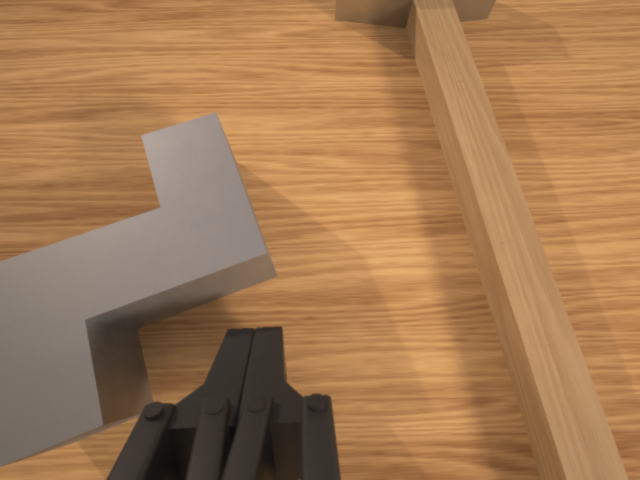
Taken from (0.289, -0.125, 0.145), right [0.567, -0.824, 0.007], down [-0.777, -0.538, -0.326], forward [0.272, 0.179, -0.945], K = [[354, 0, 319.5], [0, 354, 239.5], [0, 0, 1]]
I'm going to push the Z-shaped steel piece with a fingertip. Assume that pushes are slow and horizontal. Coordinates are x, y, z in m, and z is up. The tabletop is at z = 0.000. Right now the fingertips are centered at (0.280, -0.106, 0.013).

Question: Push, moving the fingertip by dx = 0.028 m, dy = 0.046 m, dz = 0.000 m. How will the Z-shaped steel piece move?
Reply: It slides, and turns counterclockwise by about 25° (seen from above).
